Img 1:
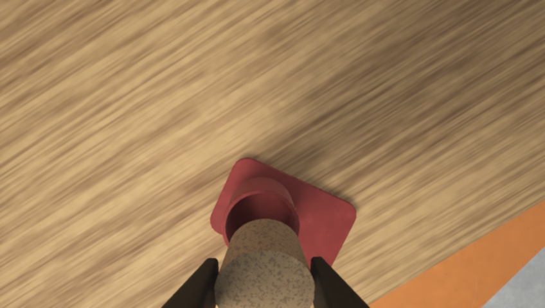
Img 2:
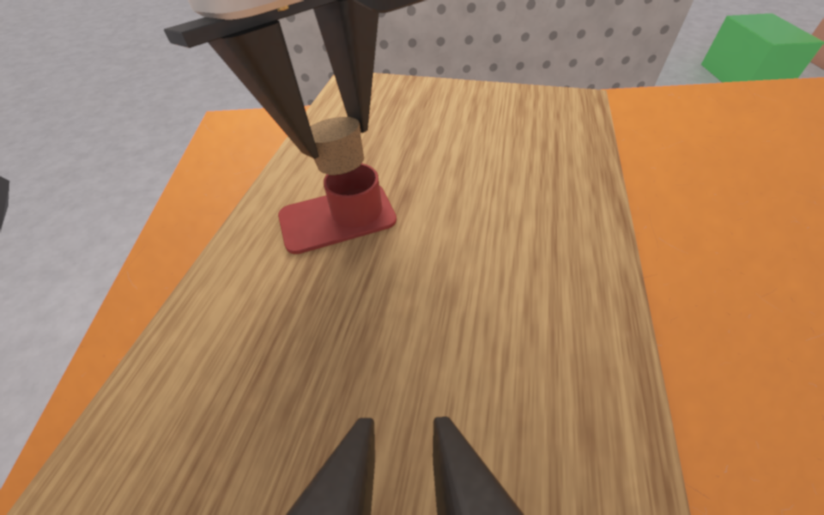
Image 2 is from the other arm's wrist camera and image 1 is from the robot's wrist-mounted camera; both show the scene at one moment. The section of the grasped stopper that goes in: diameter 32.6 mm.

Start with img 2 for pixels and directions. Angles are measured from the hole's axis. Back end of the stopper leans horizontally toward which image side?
Left
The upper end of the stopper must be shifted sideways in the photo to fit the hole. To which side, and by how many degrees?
Right, 4.7°
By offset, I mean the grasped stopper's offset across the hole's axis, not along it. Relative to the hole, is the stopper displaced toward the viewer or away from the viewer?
Away from the viewer
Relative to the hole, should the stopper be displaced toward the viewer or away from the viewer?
Toward the viewer
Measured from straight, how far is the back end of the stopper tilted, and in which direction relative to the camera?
8.7°, away from the camera
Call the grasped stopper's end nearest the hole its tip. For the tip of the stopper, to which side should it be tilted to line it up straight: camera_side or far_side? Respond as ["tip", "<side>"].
["tip", "far_side"]
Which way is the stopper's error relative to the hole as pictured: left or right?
Left
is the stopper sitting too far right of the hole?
no
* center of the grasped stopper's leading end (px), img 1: [264, 250]
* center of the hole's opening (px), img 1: [260, 227]
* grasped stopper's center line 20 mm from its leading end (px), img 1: [264, 287]
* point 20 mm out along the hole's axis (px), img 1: [260, 248]
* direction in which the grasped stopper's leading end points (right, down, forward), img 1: [-0.03, -0.29, 0.96]
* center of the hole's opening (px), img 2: [350, 178]
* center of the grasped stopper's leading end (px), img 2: [341, 162]
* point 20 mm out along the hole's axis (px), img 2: [345, 153]
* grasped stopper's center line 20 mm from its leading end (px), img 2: [332, 132]
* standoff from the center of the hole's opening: 12.0 mm
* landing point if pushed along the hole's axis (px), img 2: [344, 176]
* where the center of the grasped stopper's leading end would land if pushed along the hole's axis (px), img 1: [264, 237]
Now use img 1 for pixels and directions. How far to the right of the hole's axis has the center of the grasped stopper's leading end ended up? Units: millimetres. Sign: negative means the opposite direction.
+1.7
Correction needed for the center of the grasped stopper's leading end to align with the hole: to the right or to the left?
left
